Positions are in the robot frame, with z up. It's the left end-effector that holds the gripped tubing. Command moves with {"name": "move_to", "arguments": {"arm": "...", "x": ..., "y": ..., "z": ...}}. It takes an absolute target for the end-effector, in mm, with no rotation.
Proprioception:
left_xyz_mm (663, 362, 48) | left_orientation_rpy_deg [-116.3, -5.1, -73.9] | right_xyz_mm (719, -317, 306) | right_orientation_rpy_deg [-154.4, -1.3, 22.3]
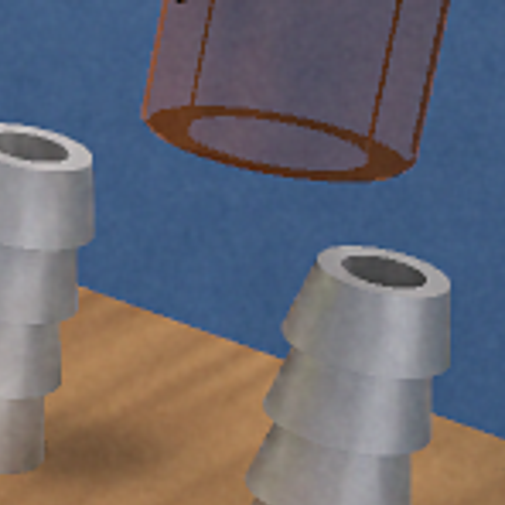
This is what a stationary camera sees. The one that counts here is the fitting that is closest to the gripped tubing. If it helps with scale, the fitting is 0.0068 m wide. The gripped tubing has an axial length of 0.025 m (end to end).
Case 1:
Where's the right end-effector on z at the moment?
306
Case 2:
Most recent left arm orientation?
[-116.3, -5.1, -73.9]
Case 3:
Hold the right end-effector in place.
{"name": "move_to", "arguments": {"arm": "right", "x": 719, "y": -317, "z": 306}}
